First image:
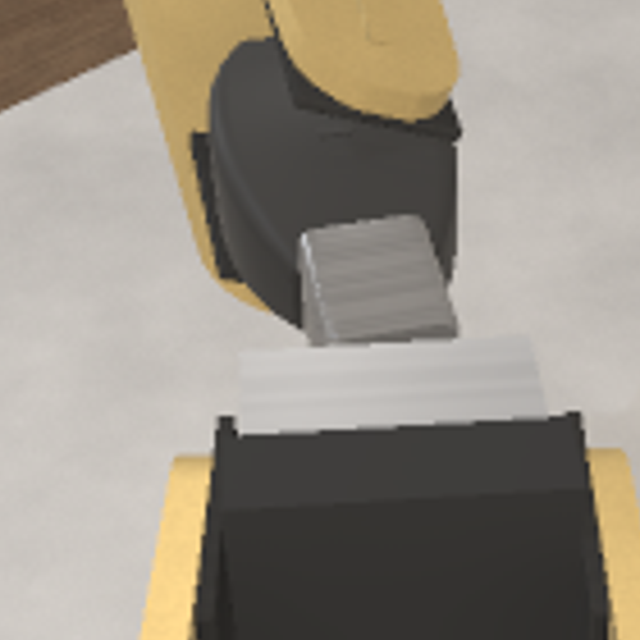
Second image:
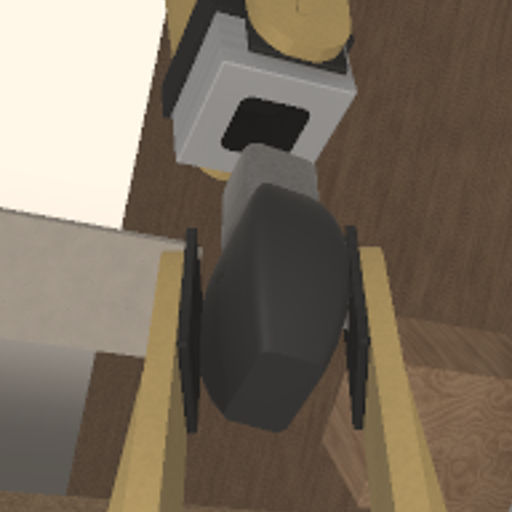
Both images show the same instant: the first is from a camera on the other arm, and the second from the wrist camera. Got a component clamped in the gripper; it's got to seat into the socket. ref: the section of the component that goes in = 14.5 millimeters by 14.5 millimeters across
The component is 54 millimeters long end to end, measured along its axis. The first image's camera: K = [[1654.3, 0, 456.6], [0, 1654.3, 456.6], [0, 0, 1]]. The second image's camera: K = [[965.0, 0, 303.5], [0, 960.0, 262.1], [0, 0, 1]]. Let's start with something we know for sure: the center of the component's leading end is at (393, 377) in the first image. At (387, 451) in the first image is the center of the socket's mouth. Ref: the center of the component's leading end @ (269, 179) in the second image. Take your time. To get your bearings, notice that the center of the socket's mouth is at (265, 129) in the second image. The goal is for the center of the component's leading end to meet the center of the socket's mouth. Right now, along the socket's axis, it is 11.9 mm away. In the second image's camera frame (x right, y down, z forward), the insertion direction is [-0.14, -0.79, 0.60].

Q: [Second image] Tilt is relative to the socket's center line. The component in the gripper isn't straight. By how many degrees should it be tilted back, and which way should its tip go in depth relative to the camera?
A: 12°, tip toward the camera
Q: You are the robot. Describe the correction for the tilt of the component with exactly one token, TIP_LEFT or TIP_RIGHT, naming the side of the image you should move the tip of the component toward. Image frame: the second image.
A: TIP_LEFT
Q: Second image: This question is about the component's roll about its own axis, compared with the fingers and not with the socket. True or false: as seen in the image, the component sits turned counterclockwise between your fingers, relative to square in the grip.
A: False
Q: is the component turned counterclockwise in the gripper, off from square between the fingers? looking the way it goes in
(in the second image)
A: no
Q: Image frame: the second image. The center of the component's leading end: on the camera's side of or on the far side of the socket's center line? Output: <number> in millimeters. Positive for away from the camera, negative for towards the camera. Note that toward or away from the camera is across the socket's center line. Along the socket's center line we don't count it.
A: 1.4
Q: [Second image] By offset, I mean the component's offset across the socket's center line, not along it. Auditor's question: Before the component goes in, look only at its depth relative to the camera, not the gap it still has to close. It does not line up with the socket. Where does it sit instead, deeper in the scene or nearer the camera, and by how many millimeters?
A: Deeper in the scene, 1.4 mm
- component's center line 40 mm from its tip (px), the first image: (322, 136)
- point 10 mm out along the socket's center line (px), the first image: (380, 389)
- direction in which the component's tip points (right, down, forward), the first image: [0.24, 0.75, -0.61]
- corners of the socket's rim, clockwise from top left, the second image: (243, 94), (314, 110), (284, 161), (216, 148)
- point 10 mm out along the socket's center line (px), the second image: (271, 166)
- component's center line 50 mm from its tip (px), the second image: (272, 375)
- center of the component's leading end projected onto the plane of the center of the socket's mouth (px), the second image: (262, 135)
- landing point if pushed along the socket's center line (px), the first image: (403, 450)
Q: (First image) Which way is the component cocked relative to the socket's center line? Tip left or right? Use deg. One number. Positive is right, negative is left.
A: 7
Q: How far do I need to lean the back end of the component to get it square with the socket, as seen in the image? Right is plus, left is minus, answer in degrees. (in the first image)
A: 7°
